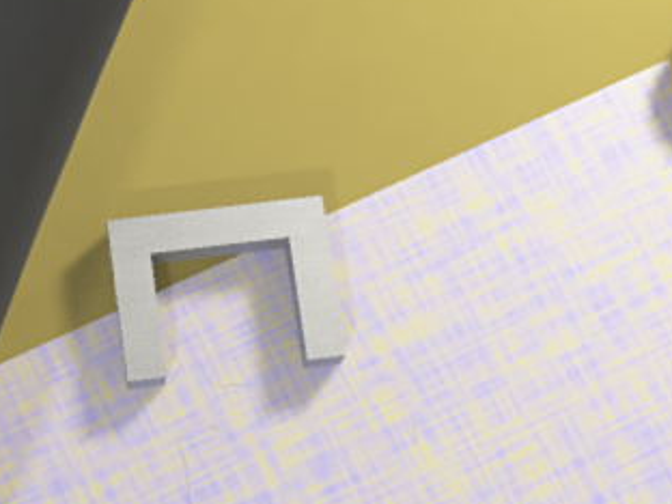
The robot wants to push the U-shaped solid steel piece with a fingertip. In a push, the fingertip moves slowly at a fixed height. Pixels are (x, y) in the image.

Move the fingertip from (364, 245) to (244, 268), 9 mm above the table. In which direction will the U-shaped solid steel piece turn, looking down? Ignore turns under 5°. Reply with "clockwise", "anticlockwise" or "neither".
neither

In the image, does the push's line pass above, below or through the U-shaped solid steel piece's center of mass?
Through it

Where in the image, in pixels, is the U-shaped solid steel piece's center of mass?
(221, 274)
